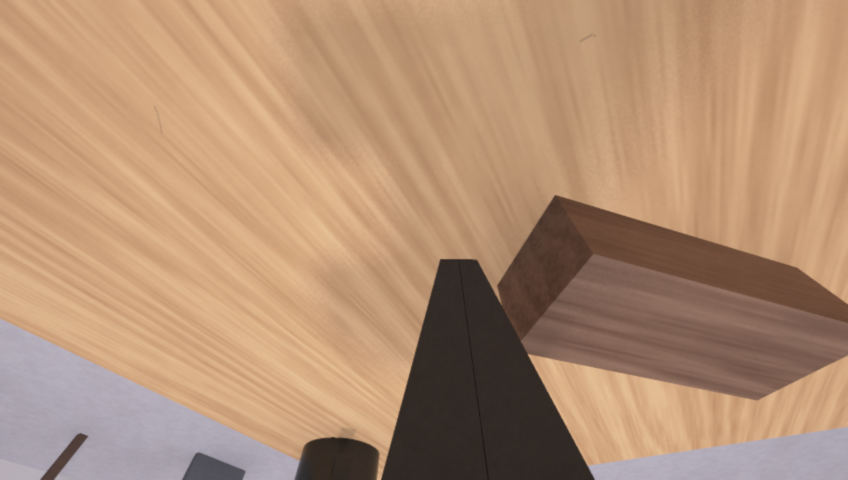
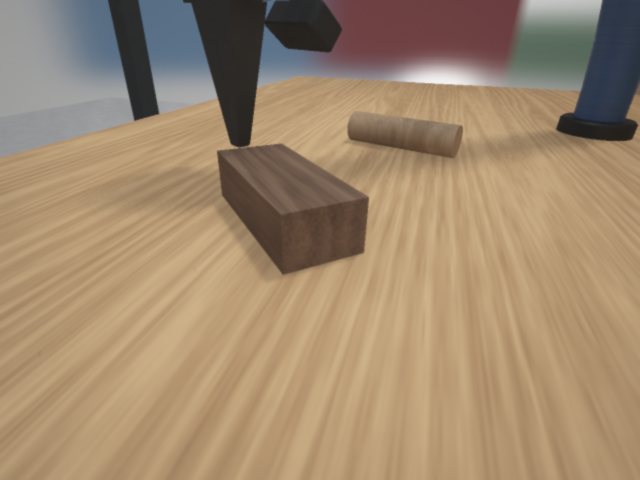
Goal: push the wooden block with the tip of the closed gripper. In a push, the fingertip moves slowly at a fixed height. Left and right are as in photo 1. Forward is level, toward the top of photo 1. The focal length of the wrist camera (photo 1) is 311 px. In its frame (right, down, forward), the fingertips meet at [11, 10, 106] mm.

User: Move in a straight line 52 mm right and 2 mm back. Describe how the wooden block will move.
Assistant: It slides, and turns clockwise by about 5° (seen from above).

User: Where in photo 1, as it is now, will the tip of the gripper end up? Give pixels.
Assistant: [610, 275]
